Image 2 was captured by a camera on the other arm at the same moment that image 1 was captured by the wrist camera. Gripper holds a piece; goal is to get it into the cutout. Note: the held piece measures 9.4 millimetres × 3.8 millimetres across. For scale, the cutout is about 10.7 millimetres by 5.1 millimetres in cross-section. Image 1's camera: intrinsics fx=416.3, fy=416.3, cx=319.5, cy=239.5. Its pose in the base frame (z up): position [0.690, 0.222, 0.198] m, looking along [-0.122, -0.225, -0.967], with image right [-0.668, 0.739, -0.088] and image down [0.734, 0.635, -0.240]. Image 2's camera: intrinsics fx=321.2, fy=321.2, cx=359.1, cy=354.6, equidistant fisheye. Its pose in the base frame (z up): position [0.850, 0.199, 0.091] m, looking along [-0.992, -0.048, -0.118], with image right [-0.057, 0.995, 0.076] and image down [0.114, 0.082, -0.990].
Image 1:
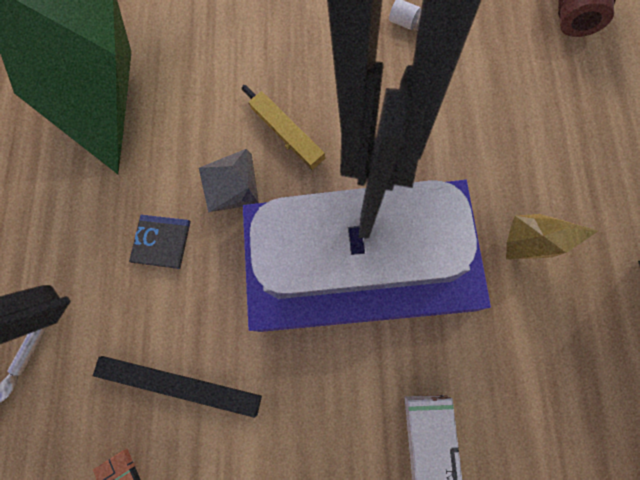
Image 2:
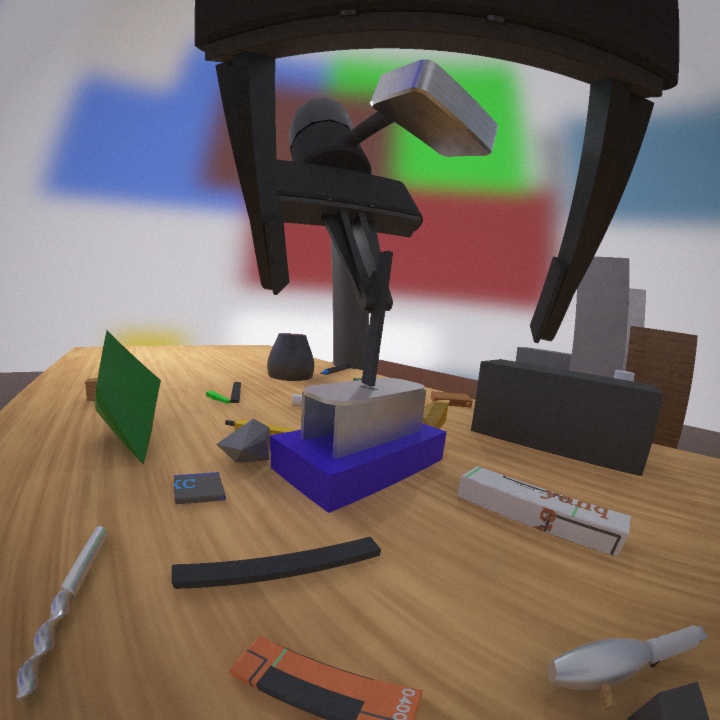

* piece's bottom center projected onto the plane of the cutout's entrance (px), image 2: (367, 385)
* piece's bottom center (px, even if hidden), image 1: (364, 226)
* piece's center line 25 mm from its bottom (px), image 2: (373, 344)
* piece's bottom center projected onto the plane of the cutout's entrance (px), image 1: (364, 226)
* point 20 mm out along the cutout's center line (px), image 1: (356, 224)
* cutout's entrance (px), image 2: (369, 388)
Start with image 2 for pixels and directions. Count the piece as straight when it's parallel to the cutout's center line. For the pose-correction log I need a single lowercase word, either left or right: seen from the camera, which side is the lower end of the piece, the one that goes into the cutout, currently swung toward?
left
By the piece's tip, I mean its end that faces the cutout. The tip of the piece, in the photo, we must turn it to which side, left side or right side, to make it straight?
right
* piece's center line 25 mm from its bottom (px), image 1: (370, 206)
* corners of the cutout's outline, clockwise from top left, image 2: (360, 386), (366, 385), (378, 389), (372, 390)
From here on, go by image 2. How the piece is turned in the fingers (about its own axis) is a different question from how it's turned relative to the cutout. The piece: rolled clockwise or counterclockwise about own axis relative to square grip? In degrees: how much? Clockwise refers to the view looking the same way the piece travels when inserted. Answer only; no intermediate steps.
counterclockwise, 7.8°
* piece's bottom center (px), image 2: (368, 384)
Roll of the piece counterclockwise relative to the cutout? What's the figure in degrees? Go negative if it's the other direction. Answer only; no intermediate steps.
-11.0
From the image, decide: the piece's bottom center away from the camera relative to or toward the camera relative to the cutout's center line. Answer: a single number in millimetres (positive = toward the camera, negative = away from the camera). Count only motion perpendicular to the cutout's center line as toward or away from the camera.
-5.8
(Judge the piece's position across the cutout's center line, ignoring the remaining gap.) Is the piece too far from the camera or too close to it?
Too far from the camera, by 5.8 mm.
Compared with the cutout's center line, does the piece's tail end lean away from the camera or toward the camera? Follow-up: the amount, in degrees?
away, 0.6°
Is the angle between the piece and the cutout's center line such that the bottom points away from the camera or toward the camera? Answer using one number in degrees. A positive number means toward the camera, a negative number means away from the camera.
+0.6
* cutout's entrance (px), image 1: (356, 239)
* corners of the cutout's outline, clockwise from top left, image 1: (348, 226), (361, 225), (365, 253), (351, 254)
